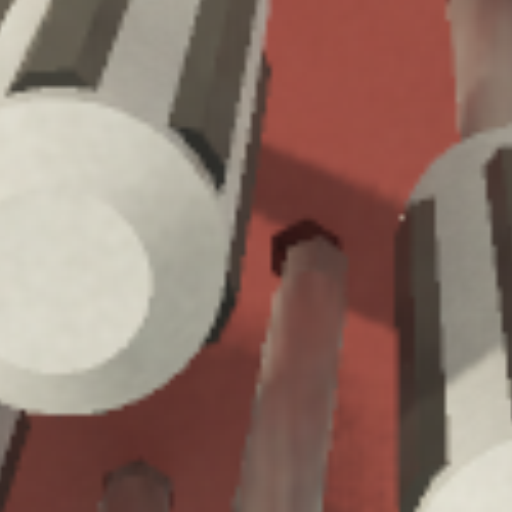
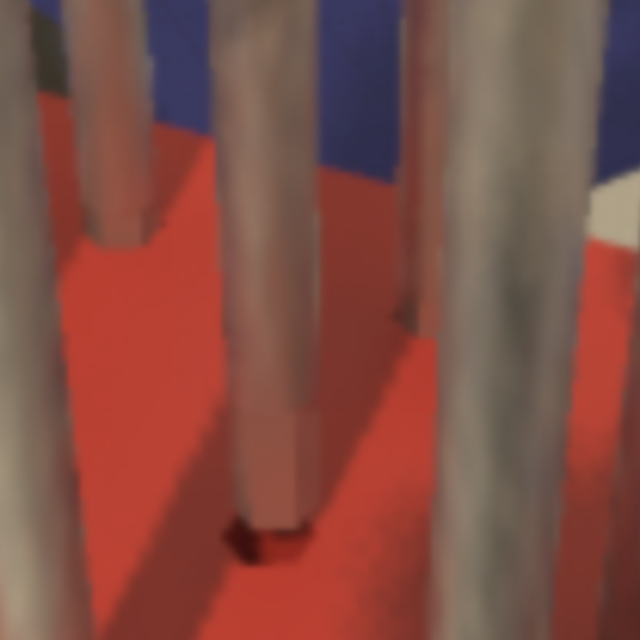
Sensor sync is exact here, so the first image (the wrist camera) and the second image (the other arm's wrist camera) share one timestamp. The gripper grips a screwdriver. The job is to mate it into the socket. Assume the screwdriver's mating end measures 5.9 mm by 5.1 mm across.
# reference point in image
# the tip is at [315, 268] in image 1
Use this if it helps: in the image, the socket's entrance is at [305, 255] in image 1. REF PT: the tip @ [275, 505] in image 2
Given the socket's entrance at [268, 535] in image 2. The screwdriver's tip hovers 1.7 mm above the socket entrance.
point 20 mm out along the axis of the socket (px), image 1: [299, 332]
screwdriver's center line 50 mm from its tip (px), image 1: [279, 493]
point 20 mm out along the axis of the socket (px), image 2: [260, 277]
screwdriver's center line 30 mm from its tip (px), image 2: [264, 97]
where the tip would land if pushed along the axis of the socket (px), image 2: [275, 525]
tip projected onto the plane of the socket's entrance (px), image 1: [316, 261]
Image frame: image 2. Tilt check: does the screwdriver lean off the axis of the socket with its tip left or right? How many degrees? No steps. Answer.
0°
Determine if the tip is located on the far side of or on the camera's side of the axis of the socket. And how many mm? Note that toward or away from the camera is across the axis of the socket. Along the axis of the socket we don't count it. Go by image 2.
far side, 1.0 mm
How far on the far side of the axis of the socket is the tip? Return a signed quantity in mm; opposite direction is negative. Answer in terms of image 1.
0.5
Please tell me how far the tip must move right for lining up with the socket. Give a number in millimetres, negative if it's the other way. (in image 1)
-1.0
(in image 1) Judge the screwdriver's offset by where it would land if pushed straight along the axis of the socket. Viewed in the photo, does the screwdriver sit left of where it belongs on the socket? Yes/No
No
